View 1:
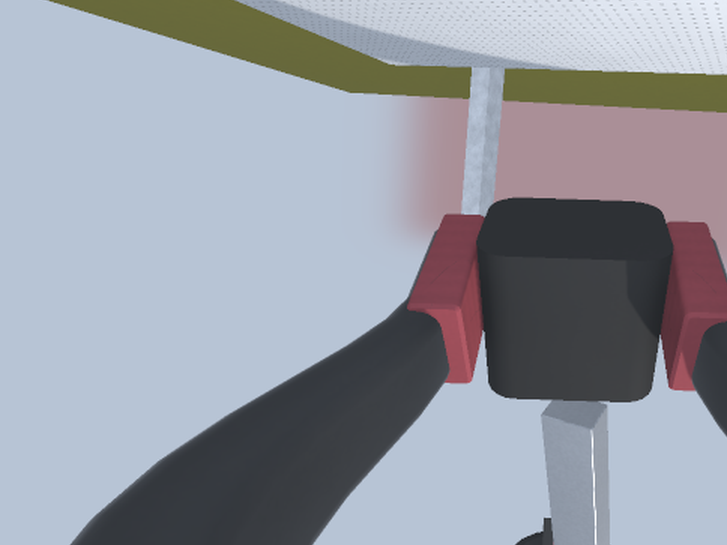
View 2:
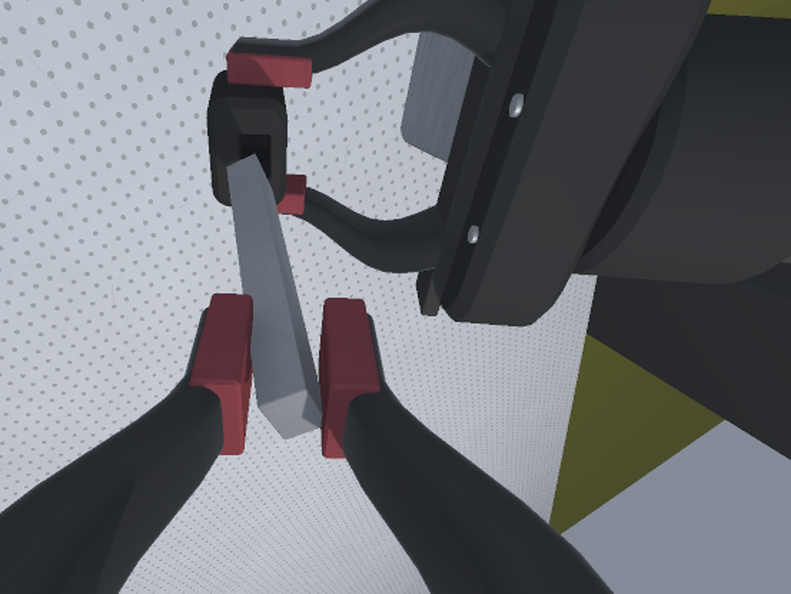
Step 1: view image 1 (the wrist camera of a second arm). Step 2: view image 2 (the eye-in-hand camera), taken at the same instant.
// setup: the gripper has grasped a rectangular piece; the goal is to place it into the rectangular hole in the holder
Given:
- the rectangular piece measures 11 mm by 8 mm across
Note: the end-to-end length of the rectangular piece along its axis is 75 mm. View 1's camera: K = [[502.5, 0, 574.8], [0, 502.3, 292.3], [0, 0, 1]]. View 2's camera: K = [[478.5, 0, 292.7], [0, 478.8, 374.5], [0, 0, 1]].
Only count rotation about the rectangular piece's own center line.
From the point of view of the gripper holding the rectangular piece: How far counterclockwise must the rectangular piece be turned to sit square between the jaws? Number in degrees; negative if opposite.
-24

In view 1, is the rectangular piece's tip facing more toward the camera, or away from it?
toward

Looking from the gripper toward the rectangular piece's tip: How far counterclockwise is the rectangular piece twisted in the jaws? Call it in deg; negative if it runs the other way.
24

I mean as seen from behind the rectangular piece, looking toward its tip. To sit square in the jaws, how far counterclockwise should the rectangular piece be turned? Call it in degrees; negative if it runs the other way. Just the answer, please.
-24

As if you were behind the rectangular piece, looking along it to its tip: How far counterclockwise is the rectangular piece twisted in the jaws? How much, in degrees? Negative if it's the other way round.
24
